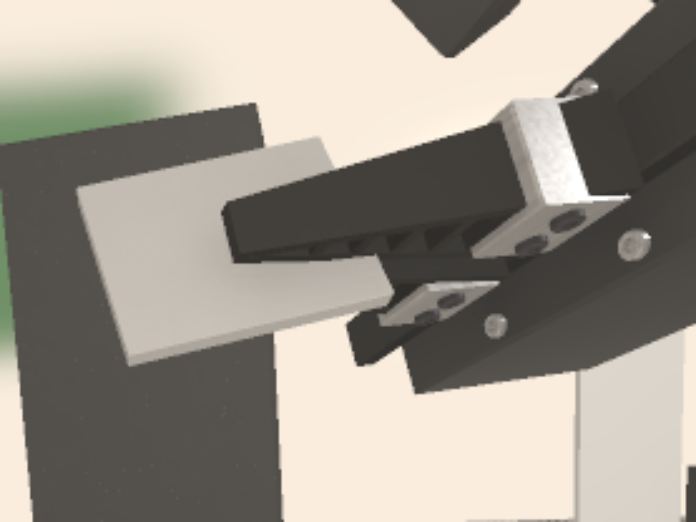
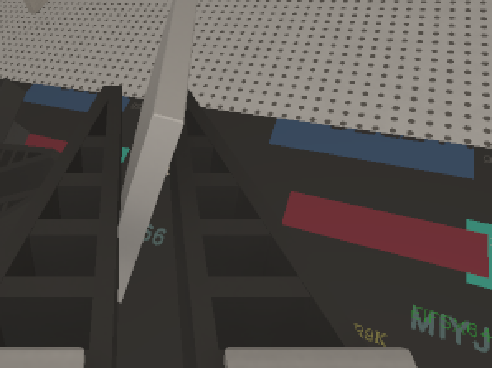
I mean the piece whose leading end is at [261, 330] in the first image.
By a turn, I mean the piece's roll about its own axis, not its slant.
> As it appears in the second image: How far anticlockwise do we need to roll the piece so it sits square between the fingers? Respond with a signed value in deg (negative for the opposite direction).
10
